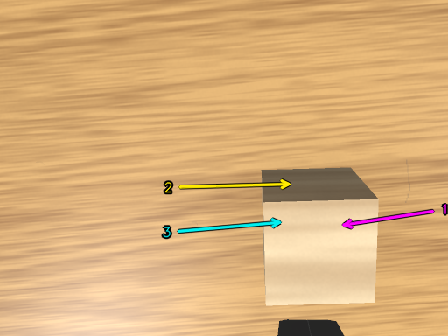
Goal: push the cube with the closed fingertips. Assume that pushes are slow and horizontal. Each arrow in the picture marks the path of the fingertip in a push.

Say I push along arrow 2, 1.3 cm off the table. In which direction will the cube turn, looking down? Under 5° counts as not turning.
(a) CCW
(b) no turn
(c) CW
c
